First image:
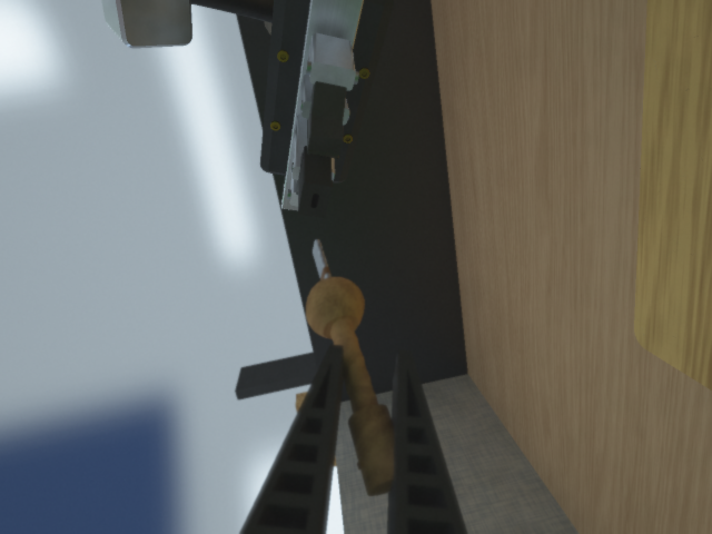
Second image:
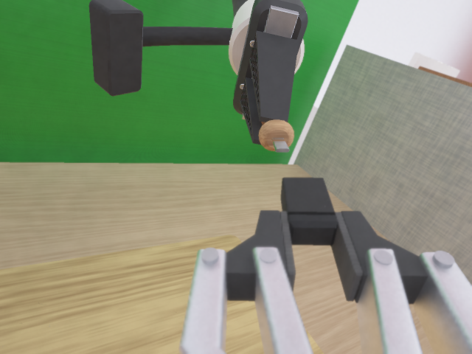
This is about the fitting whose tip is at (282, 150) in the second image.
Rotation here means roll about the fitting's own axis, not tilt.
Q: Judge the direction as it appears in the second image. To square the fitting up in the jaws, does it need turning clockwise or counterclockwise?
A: clockwise
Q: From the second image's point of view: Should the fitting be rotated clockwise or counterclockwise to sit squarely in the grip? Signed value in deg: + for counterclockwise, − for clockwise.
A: -13
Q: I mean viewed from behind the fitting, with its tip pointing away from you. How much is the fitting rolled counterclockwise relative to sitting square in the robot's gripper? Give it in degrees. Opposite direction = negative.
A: -13
